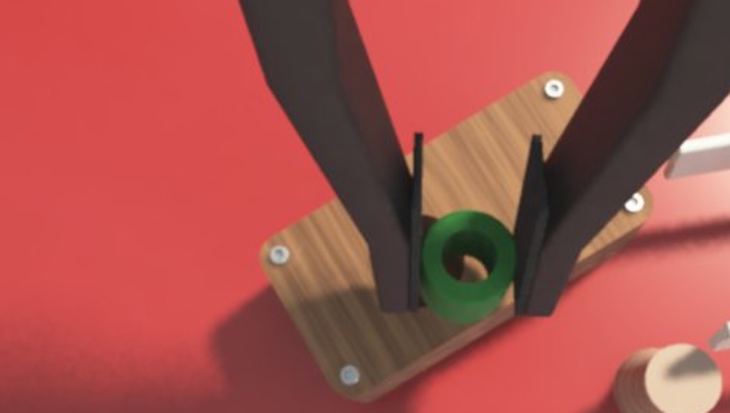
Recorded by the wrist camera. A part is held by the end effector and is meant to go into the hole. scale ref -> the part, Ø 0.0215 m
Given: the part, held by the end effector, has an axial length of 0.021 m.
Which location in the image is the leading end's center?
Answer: [462, 279]
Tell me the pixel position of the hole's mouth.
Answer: [416, 260]
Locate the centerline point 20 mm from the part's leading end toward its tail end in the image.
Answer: [468, 257]
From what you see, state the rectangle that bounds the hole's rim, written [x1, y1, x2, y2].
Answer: [368, 214, 464, 307]
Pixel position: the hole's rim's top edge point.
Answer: [416, 213]
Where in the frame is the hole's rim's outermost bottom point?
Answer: [416, 307]
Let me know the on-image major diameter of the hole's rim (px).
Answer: 96 px
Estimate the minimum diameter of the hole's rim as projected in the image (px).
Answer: 93 px
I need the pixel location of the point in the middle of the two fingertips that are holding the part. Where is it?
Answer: [465, 277]
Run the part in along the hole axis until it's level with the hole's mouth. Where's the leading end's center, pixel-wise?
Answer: [462, 285]
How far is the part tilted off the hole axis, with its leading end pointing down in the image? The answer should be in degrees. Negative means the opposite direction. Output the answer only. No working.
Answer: 2.3
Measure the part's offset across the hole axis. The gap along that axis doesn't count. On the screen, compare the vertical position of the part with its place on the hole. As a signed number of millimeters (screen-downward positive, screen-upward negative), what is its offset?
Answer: +6.7 mm
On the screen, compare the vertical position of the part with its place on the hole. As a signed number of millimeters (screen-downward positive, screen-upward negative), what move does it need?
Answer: -6.7 mm
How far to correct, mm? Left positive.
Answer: 11.5 mm
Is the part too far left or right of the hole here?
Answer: right
